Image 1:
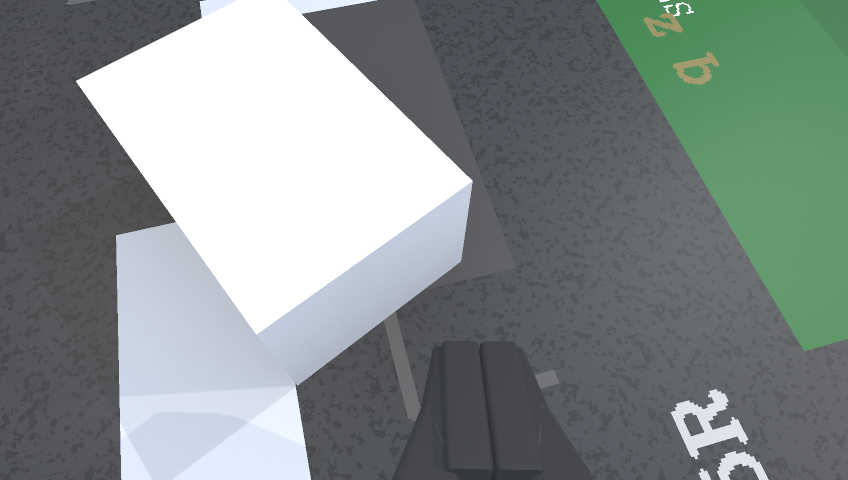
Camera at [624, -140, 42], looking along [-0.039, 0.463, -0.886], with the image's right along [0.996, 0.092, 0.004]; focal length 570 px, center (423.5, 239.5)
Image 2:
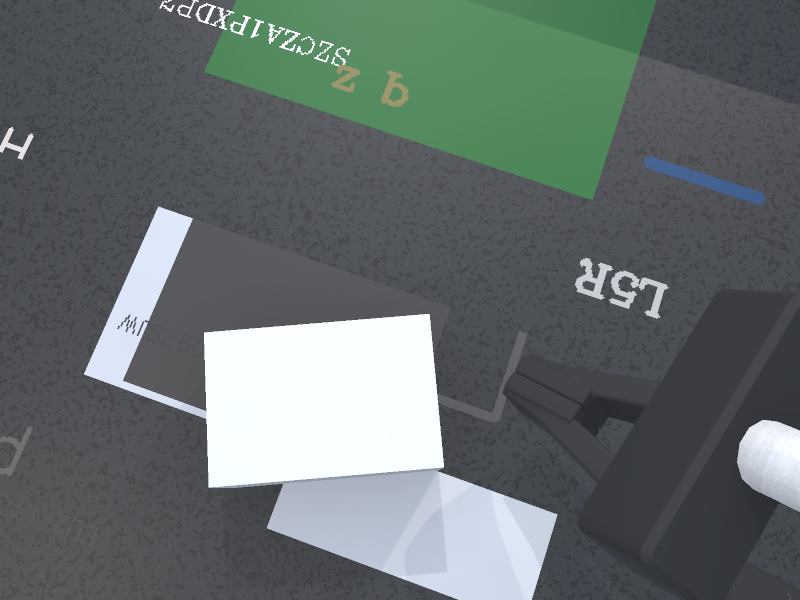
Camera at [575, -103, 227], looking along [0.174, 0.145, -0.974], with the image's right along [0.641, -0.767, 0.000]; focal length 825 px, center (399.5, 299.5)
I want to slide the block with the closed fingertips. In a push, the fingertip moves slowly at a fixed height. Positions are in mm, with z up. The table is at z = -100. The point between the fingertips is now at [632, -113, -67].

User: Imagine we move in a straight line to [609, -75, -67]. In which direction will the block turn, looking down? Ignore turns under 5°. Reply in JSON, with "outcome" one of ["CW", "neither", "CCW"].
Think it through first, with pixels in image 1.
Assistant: The push goes from [476, 385] to [381, 207].
In image 1, it goes mostly up.
The center of mass is at [283, 178]. Projected to the push's height, it's at [271, 147].
The push's line passes right of the center of mass.
Pushing up, right of the center of mass, turns it counterclockwise.
Answer: {"outcome": "CCW"}
